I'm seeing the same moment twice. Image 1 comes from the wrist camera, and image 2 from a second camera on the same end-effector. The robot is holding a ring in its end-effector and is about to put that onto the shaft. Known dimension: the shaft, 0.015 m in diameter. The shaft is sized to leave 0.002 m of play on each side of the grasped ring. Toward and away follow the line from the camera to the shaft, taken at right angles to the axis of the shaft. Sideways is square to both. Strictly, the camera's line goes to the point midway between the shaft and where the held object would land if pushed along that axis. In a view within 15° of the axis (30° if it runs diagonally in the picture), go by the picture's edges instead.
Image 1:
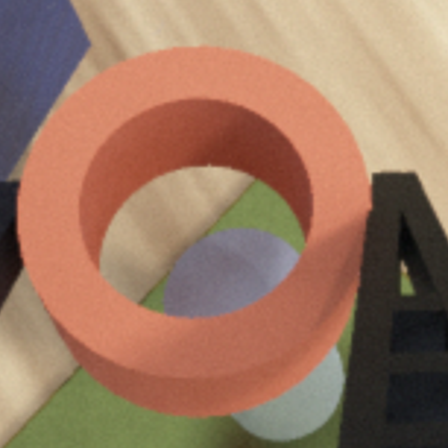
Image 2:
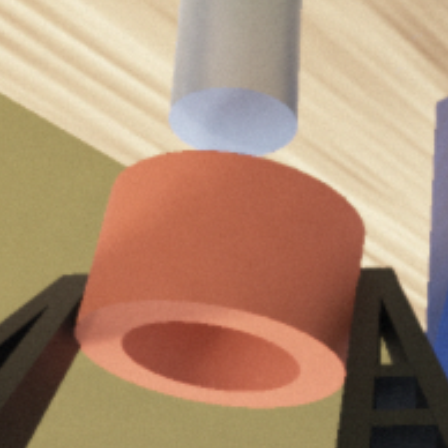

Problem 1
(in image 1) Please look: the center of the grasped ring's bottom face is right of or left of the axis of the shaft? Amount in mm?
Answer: left, 1.0 mm
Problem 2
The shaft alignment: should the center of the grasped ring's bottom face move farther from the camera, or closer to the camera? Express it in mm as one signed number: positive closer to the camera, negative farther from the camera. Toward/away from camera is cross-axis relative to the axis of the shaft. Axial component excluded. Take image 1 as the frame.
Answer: 1.0
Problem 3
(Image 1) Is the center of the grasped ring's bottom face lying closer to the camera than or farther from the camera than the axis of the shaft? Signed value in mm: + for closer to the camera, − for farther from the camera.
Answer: -1.0
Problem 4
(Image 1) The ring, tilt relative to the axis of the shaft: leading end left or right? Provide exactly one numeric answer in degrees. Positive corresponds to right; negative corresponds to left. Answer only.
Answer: -6.1
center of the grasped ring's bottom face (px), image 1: [204, 262]
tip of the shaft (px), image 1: [238, 299]
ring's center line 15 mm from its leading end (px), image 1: [198, 214]
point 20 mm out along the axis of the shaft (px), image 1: [206, 242]
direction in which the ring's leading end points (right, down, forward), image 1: [-0.14, 0.36, 0.92]
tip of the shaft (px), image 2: [233, 124]
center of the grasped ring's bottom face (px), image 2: [240, 216]
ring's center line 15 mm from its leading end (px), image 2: [215, 338]
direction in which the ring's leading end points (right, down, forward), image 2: [0.10, -0.87, 0.48]
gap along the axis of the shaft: 12.3 mm
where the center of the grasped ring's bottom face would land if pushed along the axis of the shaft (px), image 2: [246, 125]
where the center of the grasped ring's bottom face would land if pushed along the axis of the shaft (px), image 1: [224, 296]
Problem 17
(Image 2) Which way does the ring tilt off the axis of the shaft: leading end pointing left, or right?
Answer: right
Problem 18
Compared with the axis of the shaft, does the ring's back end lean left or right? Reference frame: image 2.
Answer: left
